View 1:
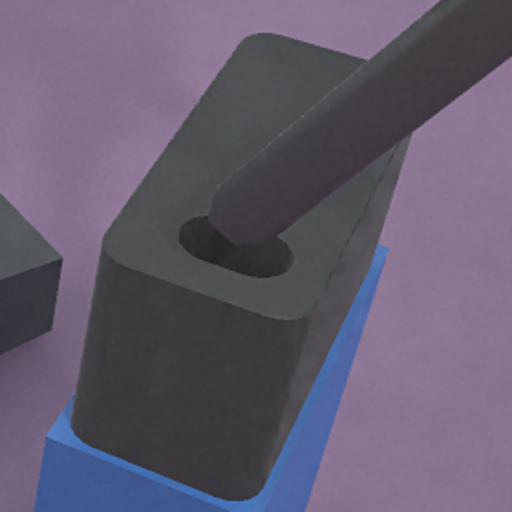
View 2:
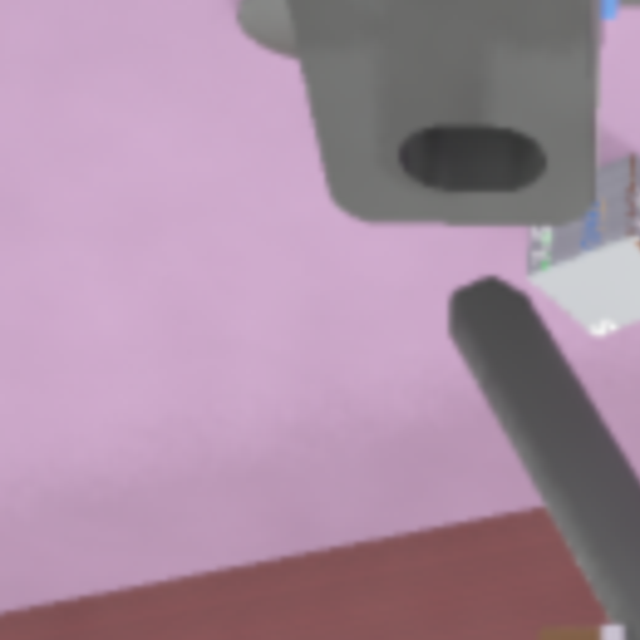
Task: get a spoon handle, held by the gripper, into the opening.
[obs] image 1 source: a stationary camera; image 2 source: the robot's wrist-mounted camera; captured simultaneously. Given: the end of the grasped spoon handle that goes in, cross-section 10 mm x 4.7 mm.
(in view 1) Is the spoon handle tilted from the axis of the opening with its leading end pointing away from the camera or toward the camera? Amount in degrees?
away, 9°

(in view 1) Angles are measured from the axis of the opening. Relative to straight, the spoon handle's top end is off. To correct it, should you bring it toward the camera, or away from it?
away

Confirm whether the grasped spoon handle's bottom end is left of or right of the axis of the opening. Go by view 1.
left

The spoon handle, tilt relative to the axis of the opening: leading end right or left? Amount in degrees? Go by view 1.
left, 28°

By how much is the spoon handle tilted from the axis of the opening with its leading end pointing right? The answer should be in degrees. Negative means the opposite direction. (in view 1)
-28

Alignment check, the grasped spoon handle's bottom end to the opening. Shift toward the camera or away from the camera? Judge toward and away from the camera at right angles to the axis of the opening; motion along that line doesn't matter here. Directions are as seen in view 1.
away
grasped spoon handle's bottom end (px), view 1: [225, 228]
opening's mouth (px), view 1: [235, 246]
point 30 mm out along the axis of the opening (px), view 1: [279, 66]
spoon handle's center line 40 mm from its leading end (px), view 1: [442, 54]
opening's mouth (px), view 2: [472, 159]
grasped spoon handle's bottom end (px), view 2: [473, 289]
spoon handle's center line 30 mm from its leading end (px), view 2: [598, 501]
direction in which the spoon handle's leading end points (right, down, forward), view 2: [-0.48, -0.72, 0.50]
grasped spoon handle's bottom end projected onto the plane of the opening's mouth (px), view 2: [479, 218]
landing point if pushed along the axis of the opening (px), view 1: [211, 286]
